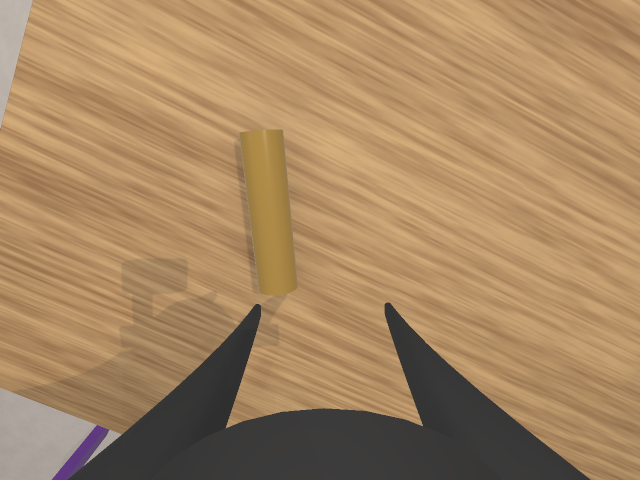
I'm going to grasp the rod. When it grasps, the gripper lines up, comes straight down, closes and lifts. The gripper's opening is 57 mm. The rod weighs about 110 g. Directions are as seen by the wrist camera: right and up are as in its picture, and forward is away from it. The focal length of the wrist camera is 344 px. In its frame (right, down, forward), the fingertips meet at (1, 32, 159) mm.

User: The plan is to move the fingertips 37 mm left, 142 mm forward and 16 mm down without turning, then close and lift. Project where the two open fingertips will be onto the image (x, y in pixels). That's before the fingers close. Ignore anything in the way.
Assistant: (246, 294) and (312, 293)

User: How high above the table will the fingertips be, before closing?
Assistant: 20 mm

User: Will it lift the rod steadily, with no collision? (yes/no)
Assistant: no

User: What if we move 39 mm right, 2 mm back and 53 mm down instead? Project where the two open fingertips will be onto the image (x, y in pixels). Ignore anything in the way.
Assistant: (345, 427) and (470, 425)

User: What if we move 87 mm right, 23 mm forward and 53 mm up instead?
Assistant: (432, 201) and (541, 200)

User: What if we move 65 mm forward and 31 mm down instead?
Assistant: (278, 336) and (365, 335)

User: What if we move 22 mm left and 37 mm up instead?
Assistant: (214, 229) and (337, 227)
